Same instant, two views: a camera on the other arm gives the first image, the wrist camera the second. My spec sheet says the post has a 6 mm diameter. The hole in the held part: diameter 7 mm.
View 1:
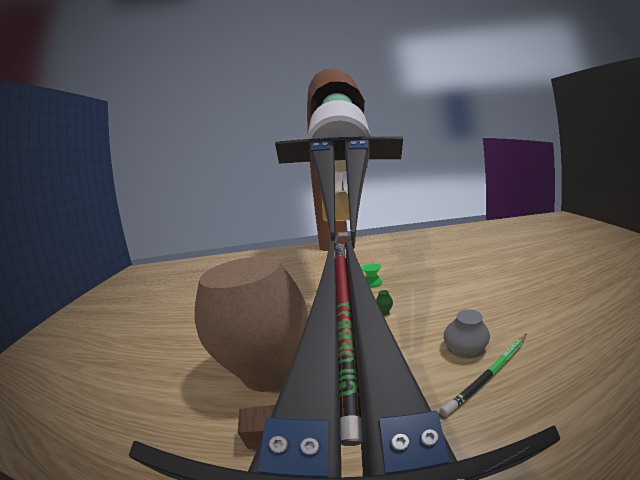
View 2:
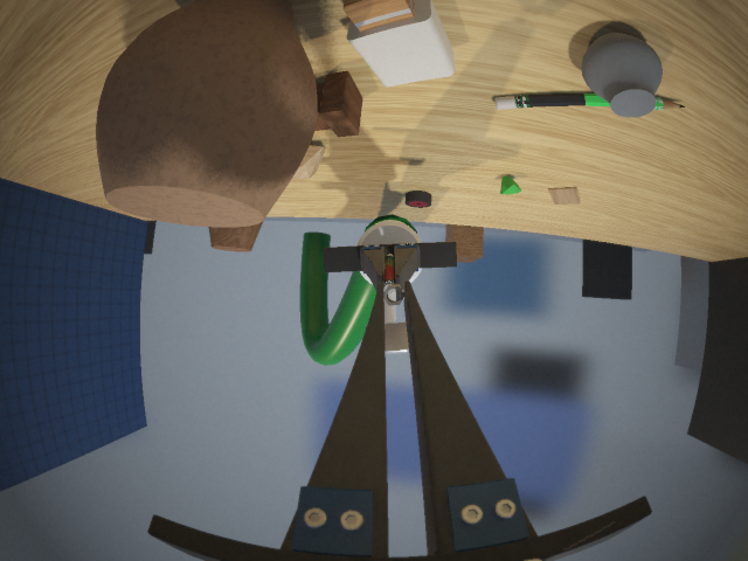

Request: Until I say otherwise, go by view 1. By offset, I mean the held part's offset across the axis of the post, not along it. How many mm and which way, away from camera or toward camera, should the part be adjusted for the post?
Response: 1 mm away from the camera.
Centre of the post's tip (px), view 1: [339, 248]
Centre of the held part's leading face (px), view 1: [343, 242]
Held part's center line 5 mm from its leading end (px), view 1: [342, 239]
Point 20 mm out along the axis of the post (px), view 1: [338, 232]
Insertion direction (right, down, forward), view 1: [-0.01, 0.50, -0.86]
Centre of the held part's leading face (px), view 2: [394, 294]
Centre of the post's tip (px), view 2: [389, 289]
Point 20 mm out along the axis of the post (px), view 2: [388, 300]
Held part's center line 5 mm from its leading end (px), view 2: [393, 295]
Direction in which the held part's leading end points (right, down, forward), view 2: [0.13, -0.14, 0.98]
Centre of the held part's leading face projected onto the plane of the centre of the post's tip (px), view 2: [394, 292]
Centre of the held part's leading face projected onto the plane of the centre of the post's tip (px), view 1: [344, 246]
